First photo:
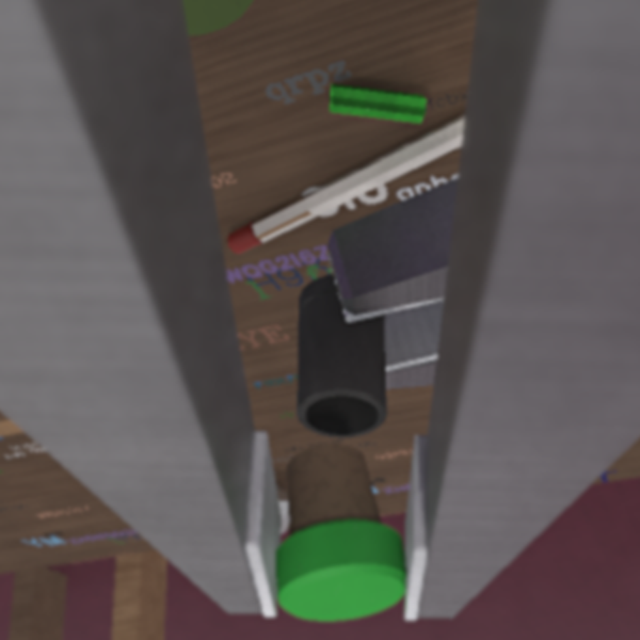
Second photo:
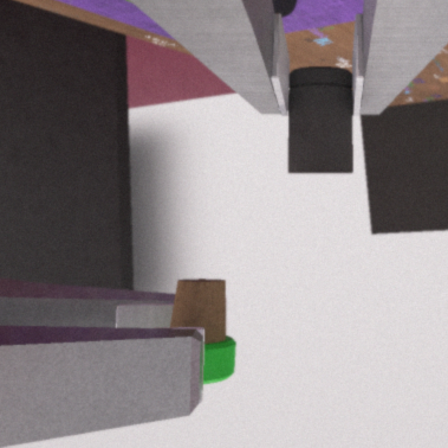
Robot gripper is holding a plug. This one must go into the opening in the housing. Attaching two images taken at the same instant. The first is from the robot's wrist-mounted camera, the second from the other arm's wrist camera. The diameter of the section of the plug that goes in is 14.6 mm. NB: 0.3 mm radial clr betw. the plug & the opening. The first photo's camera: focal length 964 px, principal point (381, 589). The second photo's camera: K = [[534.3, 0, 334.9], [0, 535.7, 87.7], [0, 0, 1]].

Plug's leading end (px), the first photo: (326, 464)
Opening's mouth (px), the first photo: (341, 416)
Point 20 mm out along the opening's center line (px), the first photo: (342, 504)
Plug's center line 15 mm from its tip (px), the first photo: (338, 548)
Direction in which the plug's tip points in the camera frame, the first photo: [-0.15, -0.92, 0.37]
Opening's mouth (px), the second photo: (320, 173)
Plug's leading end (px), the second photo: (201, 280)
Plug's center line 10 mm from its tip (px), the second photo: (198, 320)
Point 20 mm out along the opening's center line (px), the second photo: (320, 247)
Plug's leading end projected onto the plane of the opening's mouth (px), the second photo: (205, 173)
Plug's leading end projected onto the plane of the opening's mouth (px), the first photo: (326, 318)
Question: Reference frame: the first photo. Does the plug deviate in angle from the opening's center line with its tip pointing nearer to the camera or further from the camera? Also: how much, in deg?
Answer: Further, 1 degree
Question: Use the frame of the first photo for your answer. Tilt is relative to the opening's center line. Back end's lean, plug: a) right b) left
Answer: a
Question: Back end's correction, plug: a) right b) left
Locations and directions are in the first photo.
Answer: b
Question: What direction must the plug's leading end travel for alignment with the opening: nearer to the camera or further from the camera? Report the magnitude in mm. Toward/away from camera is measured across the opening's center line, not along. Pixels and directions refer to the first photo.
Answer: Further, 32 mm
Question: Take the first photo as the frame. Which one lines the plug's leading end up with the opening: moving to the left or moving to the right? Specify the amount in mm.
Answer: Right, 3 mm
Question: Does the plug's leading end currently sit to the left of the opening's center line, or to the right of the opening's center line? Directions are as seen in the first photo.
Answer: Left
